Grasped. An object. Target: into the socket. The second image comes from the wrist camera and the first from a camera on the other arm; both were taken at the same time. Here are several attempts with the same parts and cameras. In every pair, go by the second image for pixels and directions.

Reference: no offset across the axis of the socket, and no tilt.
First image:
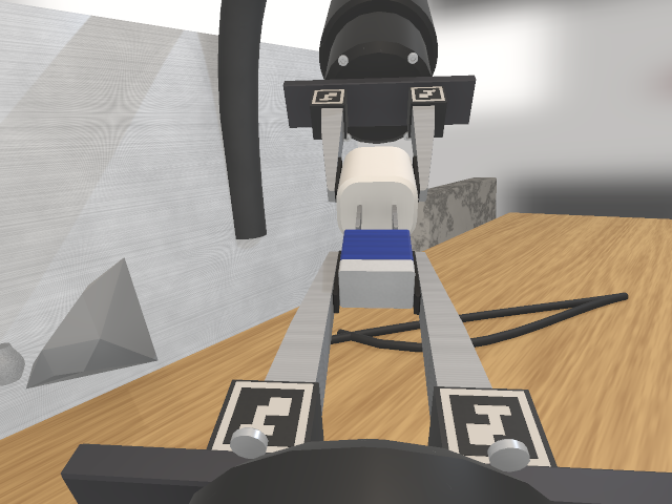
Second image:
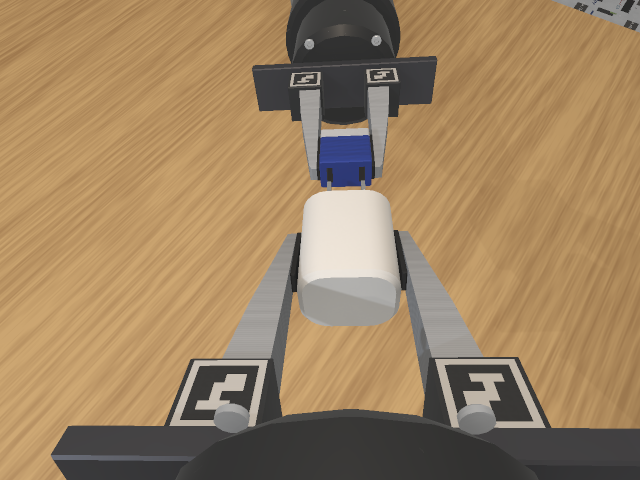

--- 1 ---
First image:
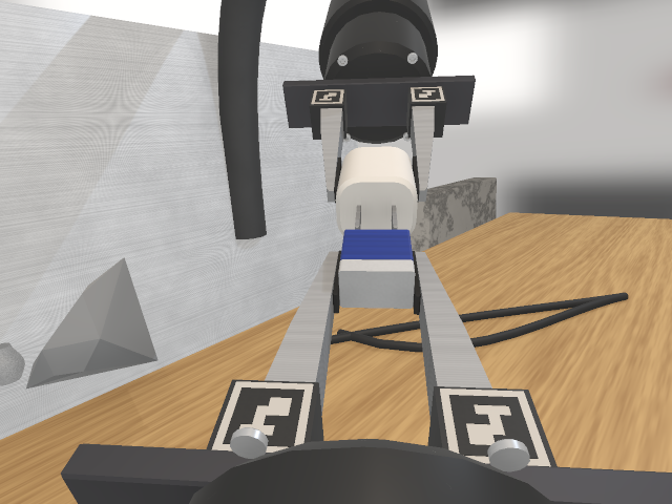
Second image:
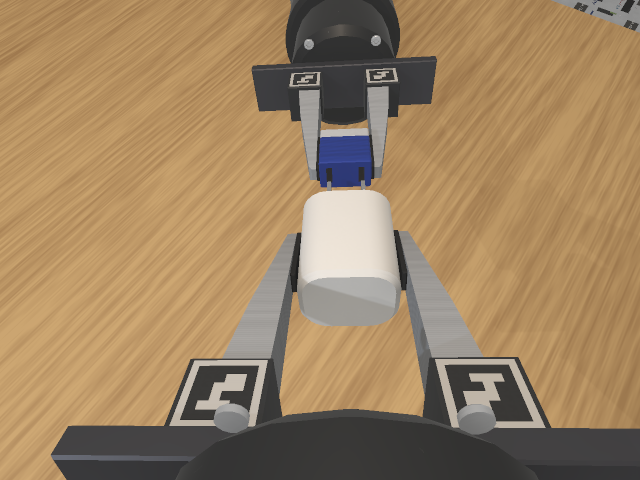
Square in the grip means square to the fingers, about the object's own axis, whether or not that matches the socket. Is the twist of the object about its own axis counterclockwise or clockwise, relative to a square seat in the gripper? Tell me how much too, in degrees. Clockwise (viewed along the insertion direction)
0°

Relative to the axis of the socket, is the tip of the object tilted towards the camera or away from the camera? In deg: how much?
0°
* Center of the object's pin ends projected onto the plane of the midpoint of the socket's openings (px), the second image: (345, 175)
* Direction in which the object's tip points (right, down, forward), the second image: [0.03, -0.71, 0.70]

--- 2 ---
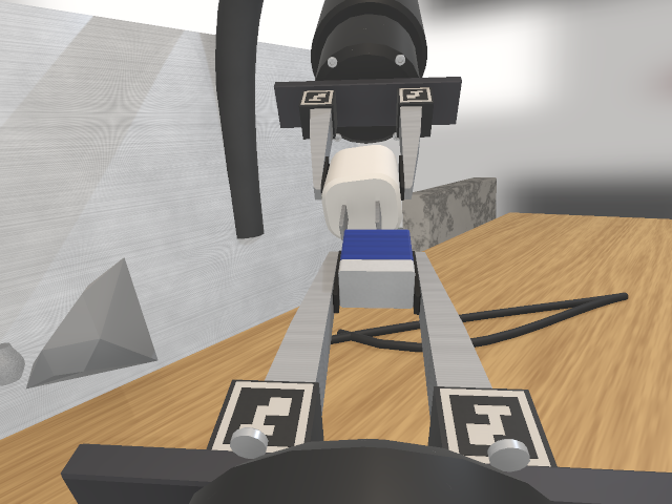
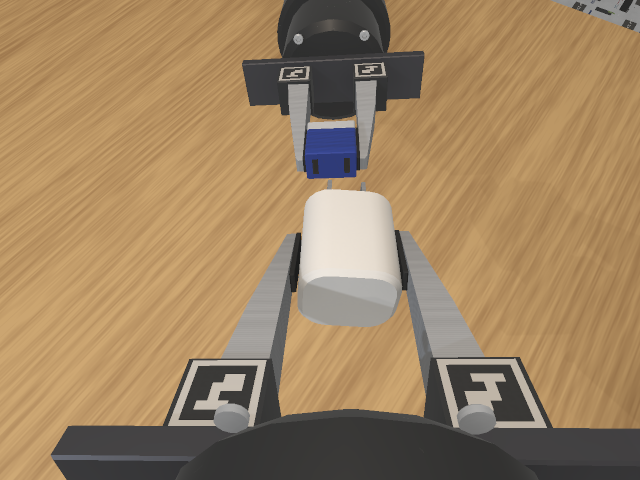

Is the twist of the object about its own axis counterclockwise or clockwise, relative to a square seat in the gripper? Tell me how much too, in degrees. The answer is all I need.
7° clockwise

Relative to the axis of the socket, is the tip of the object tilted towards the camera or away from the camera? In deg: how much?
0°
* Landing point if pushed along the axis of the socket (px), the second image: (345, 168)
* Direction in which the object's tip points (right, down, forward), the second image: [0.03, -0.71, 0.70]

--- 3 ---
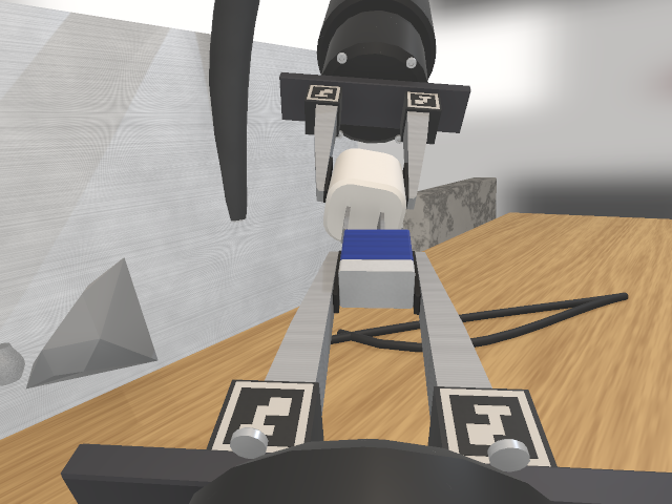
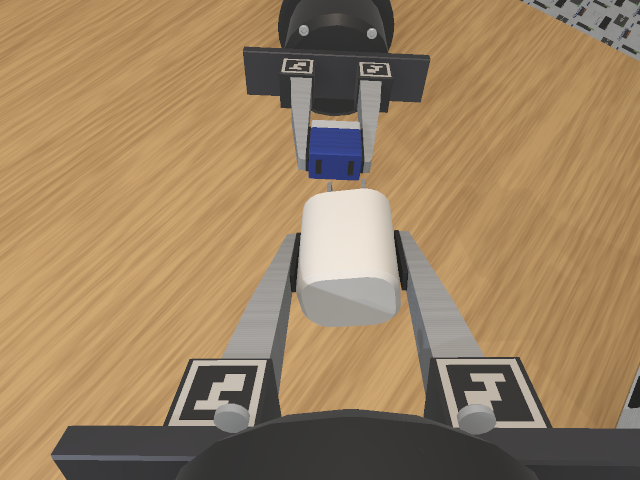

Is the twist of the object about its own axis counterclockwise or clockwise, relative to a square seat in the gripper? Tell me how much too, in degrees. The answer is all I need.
6° counterclockwise

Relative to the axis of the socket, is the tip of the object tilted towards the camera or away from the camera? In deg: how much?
1° away
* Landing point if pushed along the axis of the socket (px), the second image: (346, 172)
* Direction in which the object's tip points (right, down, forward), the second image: [0.03, -0.72, 0.69]

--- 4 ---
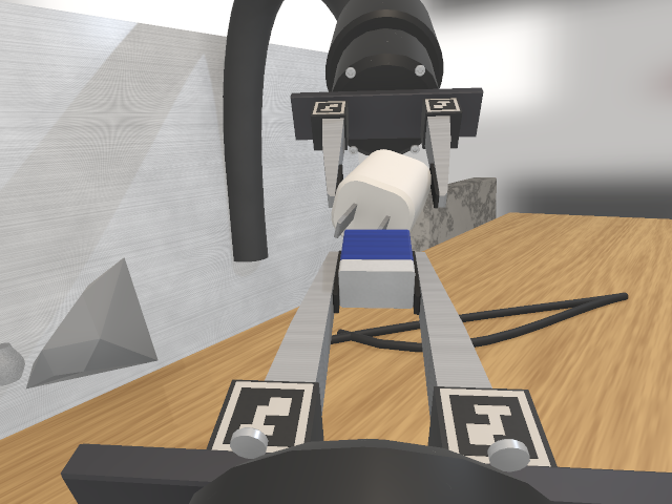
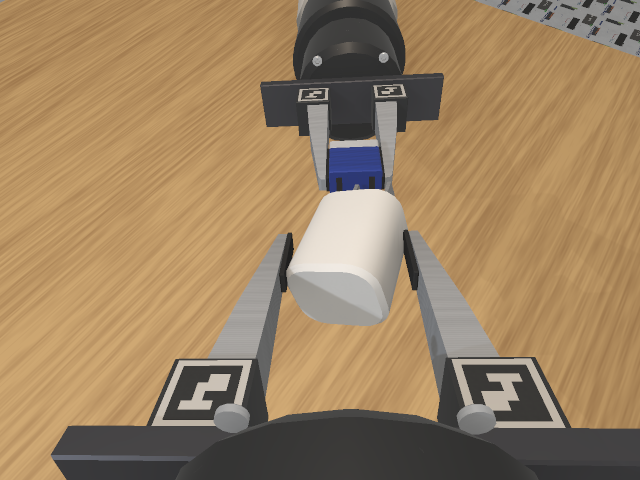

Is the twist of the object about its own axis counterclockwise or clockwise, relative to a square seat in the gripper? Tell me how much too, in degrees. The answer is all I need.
15° counterclockwise

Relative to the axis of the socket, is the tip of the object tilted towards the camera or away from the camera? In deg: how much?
1° towards
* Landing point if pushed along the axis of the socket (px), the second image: (374, 182)
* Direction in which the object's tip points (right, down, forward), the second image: [0.31, -0.68, 0.67]
